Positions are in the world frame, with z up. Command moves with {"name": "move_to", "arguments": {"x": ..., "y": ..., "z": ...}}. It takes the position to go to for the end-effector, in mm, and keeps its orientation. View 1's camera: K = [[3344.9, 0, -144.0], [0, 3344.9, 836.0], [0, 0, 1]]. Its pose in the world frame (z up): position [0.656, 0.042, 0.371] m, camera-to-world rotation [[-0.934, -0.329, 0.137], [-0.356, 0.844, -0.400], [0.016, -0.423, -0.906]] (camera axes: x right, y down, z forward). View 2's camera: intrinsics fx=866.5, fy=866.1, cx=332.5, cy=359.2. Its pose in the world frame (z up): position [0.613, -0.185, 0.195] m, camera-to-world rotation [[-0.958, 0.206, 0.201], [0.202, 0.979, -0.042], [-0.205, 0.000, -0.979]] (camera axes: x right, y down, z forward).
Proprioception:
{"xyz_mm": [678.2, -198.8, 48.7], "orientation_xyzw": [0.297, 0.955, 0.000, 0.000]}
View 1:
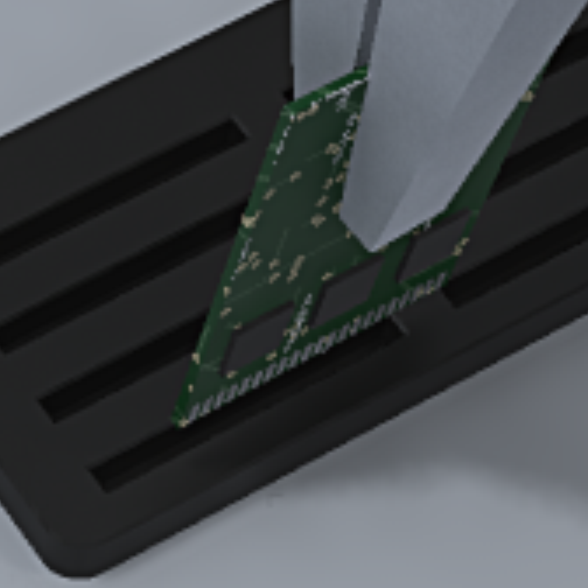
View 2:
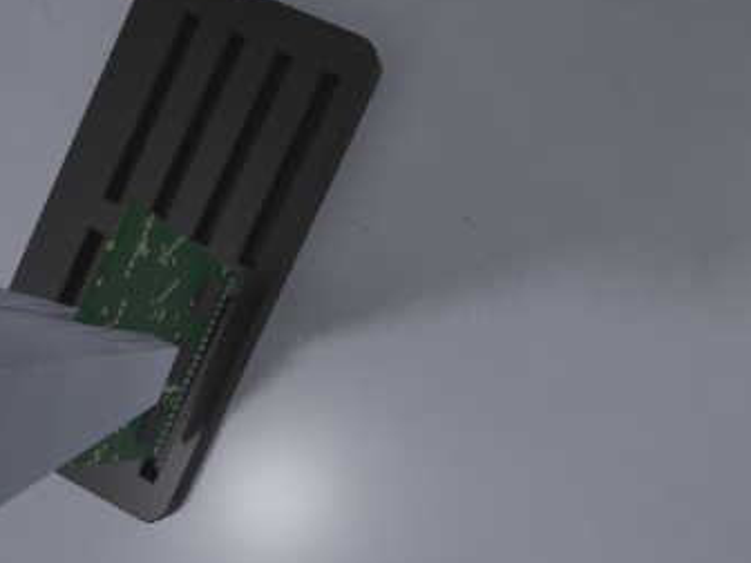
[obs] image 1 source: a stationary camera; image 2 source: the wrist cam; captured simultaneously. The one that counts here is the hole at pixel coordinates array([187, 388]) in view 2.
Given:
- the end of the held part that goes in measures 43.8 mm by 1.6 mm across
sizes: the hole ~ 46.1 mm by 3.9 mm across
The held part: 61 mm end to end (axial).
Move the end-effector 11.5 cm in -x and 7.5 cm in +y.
{"name": "move_to", "arguments": {"x": 563.2, "y": -123.8, "z": 48.7}}

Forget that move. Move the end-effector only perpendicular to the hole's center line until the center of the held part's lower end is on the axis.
{"name": "move_to", "arguments": {"x": 683.8, "y": -194.3, "z": 48.7}}
